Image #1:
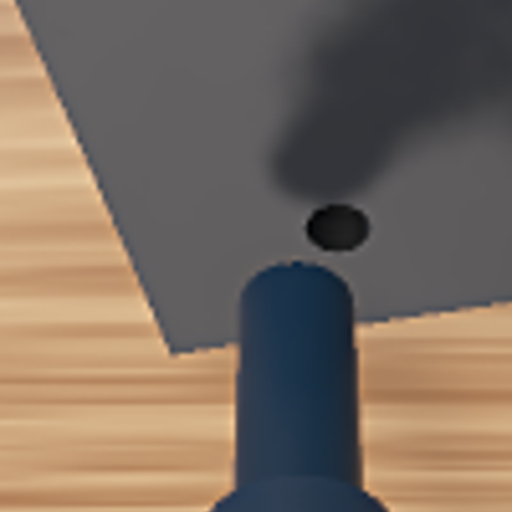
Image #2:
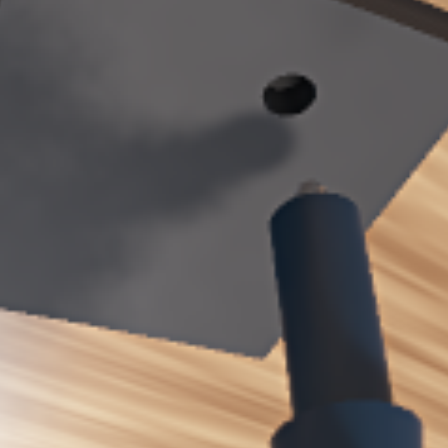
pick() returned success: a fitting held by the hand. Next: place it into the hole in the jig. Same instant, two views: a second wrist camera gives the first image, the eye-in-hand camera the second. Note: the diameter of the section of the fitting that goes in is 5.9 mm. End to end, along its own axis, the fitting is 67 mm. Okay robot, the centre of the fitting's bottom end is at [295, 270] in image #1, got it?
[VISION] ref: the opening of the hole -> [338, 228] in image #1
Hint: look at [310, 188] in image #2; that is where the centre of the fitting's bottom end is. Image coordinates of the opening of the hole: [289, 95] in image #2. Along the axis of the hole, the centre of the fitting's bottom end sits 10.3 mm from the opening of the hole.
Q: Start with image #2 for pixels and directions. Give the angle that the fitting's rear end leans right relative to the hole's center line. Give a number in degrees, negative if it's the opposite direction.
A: -4
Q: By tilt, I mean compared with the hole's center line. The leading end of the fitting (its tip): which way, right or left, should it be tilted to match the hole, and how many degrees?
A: Left, 4°
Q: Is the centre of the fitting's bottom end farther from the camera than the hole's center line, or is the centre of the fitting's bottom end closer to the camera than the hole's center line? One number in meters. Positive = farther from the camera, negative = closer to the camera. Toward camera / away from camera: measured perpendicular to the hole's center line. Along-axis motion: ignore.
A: +0.006
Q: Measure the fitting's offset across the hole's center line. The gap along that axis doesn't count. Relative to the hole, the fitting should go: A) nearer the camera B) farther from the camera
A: A
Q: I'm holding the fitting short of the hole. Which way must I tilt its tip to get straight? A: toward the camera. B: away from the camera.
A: B
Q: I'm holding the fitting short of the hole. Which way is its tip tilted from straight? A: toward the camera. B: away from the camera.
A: A
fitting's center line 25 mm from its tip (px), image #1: [298, 460]
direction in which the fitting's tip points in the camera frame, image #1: [0.11, -0.76, 0.65]
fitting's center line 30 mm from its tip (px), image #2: [342, 405]
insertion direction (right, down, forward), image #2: [-0.08, -0.85, 0.52]
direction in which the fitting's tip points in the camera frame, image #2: [-0.03, -0.89, 0.46]
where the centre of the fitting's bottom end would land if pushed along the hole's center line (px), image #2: [295, 131]
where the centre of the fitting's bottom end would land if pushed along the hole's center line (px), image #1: [293, 199]
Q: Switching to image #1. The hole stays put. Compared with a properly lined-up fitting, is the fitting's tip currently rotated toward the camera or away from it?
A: The tip is rotated 5° away from the camera.
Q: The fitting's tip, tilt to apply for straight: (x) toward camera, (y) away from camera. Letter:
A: x
